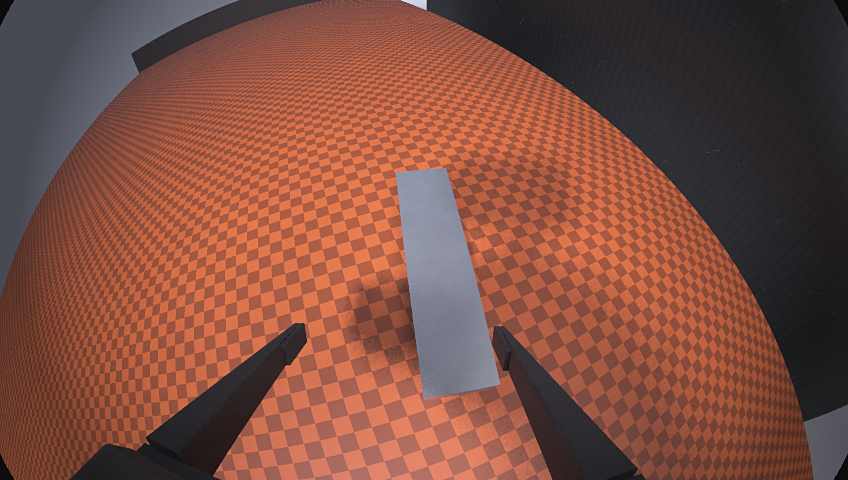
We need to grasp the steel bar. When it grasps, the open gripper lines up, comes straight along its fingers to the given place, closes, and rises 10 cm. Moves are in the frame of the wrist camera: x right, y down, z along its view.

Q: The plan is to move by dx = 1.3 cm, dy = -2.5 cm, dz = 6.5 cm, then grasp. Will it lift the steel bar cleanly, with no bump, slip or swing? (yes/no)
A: yes

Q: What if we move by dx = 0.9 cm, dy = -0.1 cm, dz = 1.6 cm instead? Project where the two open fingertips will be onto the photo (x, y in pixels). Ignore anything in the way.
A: (337, 320) and (503, 320)

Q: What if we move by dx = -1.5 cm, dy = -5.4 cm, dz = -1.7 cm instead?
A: (247, 188) and (460, 181)
